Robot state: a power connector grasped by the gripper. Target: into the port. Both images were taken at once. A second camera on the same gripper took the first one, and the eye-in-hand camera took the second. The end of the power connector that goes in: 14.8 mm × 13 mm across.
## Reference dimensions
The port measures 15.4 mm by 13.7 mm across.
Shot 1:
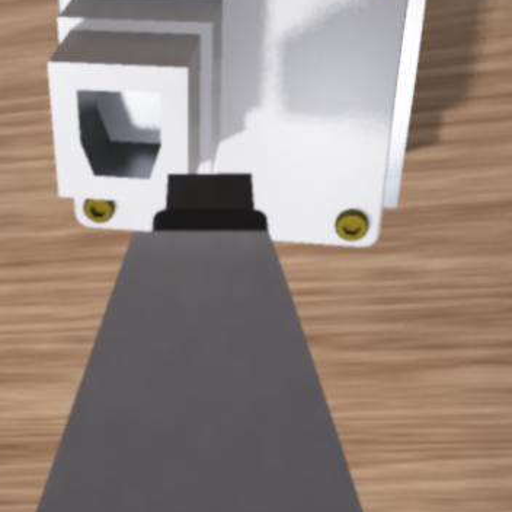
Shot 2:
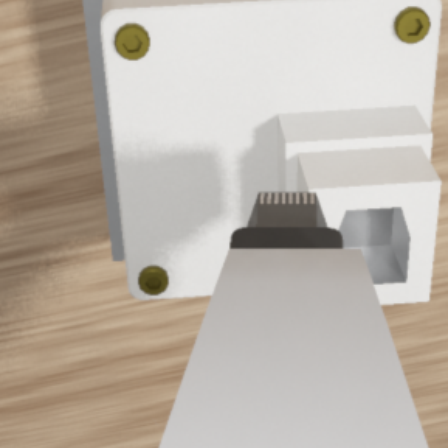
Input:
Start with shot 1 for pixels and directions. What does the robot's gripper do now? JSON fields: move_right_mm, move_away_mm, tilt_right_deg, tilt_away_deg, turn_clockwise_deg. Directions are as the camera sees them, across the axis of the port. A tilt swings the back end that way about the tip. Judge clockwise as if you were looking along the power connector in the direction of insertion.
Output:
{"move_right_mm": -17.8, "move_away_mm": -3.3, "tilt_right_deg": -7, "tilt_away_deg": 3, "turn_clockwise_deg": 0}

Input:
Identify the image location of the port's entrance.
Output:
(119, 135)

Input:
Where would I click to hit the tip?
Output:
(209, 214)

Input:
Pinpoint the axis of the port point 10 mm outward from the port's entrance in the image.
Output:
(106, 164)

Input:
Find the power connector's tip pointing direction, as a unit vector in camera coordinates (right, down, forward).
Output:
[0.07, -0.58, 0.81]

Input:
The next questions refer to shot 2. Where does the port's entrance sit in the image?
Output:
(371, 247)

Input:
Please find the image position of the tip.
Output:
(287, 232)

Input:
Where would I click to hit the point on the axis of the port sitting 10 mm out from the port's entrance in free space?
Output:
(383, 278)

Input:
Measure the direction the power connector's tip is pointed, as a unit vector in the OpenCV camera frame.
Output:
[0.07, -0.58, 0.81]

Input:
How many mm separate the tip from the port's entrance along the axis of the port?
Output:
8 mm

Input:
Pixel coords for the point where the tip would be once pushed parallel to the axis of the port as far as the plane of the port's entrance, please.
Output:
(281, 208)

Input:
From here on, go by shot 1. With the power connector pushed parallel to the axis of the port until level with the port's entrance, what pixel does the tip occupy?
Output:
(215, 189)

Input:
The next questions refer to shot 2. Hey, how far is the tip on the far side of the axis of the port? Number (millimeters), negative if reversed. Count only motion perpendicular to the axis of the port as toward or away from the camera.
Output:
-13

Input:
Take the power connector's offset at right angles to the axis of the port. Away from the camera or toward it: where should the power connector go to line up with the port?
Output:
Away from it

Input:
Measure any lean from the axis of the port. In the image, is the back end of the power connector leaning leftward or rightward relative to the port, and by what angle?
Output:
Leftward, 7°

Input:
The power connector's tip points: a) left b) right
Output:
b
